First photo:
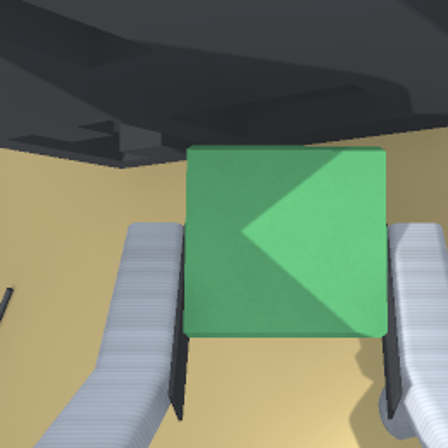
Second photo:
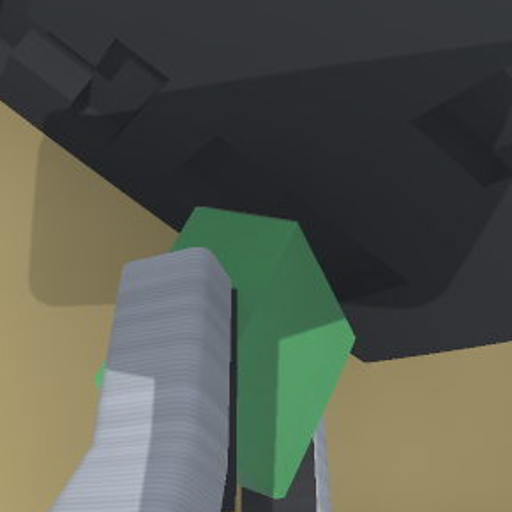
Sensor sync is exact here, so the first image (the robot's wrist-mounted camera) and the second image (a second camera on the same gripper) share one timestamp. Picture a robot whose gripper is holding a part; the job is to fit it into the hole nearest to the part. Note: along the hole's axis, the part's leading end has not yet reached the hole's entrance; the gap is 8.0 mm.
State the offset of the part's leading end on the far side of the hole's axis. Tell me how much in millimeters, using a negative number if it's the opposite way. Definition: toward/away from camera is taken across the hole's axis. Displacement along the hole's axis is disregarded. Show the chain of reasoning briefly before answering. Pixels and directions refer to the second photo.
The second photo: leading end at [283, 273], hole at [279, 232]
The first photo: leading end at [286, 154], hole at [291, 116]
Let g be the gap along the axis, d the offset away from the second photo's camera, and s the offset to the right in the second photo
s ≈ 3.6 mm
In the second photo it looks 5.5 mm out along the axis: 0.89 g + 0.46 d - 0.01 s = 5.5
In the first photo it looks -0.9 mm across the axis (right is positive): 0.84 d + 0.55 s = -0.9
Solving: g = 8.0 mm, d = -3.4 mm
=> -3.4
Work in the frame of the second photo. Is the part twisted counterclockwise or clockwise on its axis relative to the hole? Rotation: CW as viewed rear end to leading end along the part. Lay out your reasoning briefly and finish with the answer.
Across its leading end, its midline runs from [242, 265] to [327, 282]
Matched to the hole, that would run from [259, 281] to [310, 264]
So it's rolled about 35° clockwise
=> Clockwise
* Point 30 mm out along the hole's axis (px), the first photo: [291, 280]
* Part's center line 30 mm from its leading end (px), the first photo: [286, 327]
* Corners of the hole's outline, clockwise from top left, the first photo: [164, 117], [352, 84], [420, 115], [248, 139]
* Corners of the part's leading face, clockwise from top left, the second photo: [205, 206], [296, 221], [351, 330], [273, 312]
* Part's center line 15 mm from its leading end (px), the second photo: [242, 355]
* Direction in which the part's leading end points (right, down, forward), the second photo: [0.43, -0.74, 0.51]
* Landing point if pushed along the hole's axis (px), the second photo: [303, 233]
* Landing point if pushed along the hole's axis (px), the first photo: [286, 109]
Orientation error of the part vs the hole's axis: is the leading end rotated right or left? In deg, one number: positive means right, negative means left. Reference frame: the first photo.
0
